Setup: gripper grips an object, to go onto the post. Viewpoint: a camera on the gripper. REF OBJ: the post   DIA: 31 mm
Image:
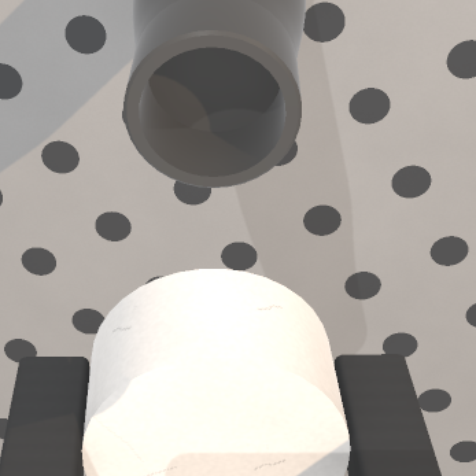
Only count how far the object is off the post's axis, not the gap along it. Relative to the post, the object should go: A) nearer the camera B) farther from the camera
A
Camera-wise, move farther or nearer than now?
Nearer
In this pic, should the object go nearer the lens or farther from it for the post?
Nearer
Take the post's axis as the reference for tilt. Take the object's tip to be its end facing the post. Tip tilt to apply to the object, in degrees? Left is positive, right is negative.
-4.0°
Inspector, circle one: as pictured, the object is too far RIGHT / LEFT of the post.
Right
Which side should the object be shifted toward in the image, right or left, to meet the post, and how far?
Left, 2 mm
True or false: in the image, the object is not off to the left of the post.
True
